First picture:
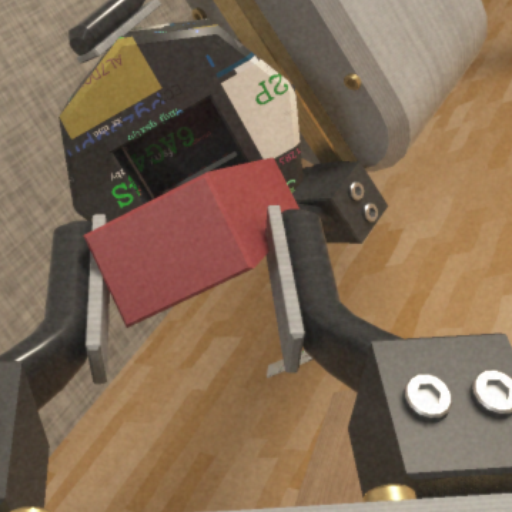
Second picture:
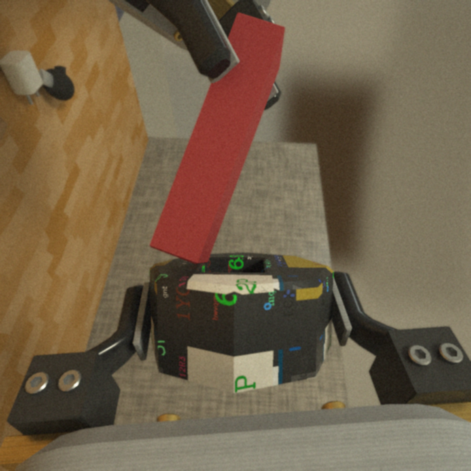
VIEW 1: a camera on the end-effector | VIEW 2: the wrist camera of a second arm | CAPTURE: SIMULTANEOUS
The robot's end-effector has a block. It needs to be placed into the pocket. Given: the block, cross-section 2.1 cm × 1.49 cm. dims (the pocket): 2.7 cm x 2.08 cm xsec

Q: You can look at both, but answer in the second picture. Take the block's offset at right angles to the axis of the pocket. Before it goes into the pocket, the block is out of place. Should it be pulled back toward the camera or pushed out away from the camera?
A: Pushed out
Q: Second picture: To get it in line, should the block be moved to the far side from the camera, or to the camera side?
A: To the far side from the camera, 7 mm.
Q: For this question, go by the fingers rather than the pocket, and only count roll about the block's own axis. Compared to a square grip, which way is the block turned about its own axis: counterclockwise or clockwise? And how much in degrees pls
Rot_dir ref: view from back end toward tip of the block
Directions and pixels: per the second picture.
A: 24° counterclockwise
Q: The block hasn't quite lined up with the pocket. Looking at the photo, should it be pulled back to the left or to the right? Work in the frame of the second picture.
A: It should be pulled back to the right.
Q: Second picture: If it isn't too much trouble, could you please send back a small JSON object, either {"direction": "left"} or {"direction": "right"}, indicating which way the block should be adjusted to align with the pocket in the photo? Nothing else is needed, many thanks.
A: {"direction": "right"}
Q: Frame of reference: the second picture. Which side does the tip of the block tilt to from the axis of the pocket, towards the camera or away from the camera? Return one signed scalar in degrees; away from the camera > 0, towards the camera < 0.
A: -6
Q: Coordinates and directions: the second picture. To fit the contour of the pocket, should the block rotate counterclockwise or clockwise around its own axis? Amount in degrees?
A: 1° counterclockwise
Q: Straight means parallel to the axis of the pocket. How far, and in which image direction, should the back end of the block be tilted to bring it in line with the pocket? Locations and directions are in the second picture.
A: 21° to the left
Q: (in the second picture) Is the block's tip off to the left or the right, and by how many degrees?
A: The left, 21°
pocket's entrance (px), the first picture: (182, 162)
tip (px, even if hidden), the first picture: (248, 204)
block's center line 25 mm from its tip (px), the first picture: (229, 215)
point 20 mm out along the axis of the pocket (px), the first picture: (187, 185)
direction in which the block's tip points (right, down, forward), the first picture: [0.24, 0.01, 0.97]
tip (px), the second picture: (180, 256)
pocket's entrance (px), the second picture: (233, 263)
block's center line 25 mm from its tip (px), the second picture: (208, 182)
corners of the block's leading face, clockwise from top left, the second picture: (151, 247), (168, 249), (205, 263), (195, 264)
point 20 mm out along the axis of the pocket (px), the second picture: (233, 205)
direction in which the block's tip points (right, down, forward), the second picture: [-0.35, 0.94, -0.04]
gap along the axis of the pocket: 4 mm
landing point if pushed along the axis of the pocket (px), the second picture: (180, 268)
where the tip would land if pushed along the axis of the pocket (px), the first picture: (246, 199)
